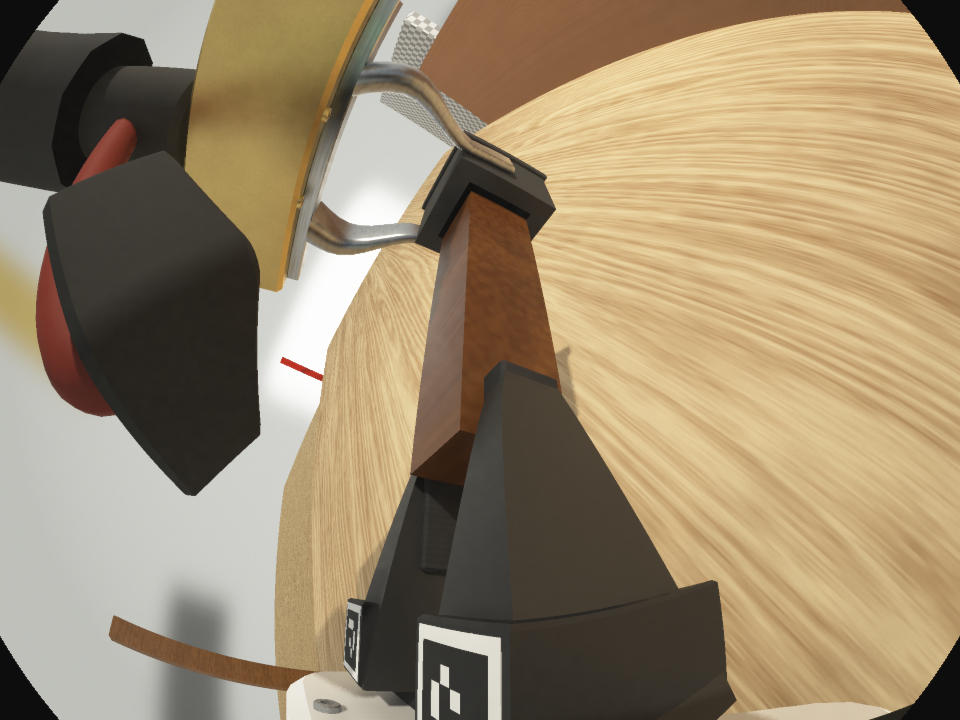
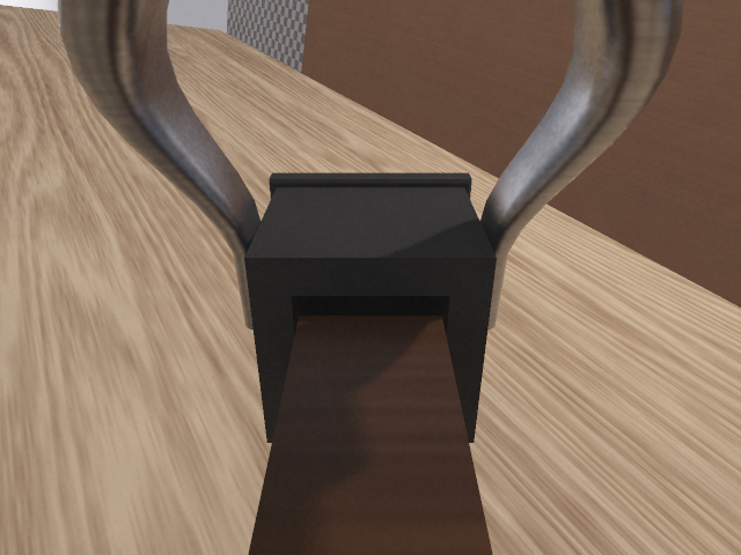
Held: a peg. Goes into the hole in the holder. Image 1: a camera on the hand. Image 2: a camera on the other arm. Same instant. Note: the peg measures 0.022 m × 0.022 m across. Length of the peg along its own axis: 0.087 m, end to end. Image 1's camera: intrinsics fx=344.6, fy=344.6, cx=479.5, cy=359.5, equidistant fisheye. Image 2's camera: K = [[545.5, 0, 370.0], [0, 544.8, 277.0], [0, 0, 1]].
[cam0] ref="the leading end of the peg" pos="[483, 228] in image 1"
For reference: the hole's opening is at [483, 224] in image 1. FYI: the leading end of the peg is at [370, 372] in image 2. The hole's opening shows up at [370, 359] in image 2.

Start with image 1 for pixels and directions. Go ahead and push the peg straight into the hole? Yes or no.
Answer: Yes. It's lined up and straight, so guide it straight in.
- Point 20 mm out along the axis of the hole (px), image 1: [483, 253]
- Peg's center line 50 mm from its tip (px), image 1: [485, 325]
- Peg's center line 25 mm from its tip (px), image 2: [370, 499]
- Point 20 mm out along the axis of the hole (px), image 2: [370, 448]
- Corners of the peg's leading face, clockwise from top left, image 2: [299, 315], [441, 315], [433, 422], [307, 422]
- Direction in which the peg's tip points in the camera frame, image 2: [0.00, -0.48, 0.88]
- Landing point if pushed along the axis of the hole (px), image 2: [370, 359]
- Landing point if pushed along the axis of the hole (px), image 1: [483, 224]
